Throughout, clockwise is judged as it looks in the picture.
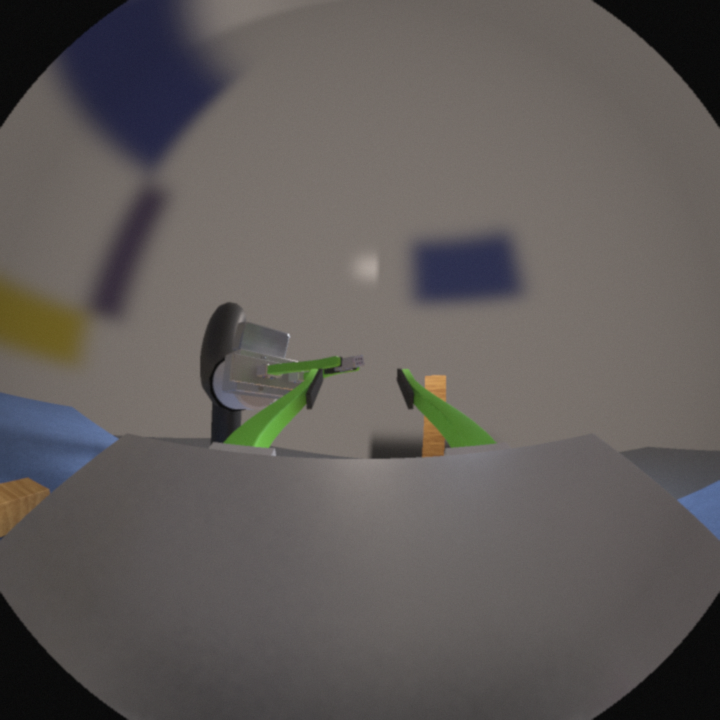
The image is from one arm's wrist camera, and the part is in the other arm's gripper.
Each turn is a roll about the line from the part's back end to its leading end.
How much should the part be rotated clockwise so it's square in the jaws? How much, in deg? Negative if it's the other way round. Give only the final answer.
17
